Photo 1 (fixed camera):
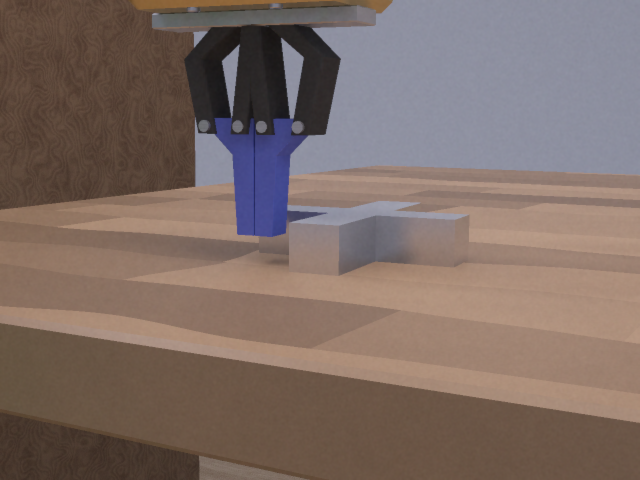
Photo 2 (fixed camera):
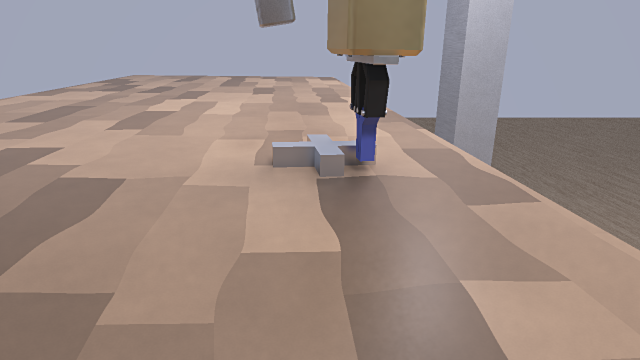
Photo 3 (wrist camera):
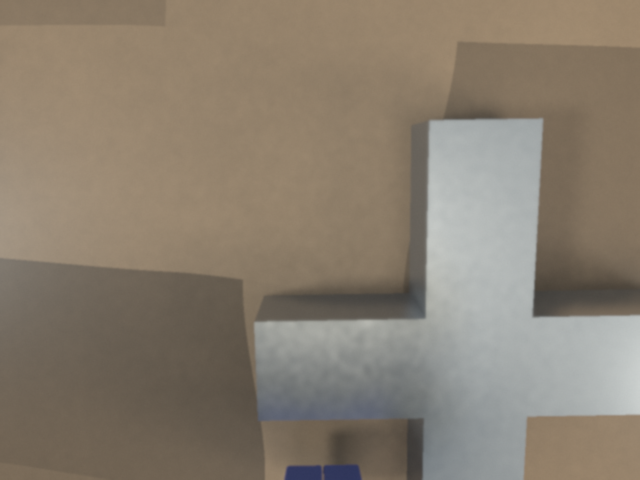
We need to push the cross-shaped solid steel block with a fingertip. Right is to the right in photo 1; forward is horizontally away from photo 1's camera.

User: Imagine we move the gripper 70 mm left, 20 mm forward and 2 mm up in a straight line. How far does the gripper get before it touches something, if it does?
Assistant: All the way
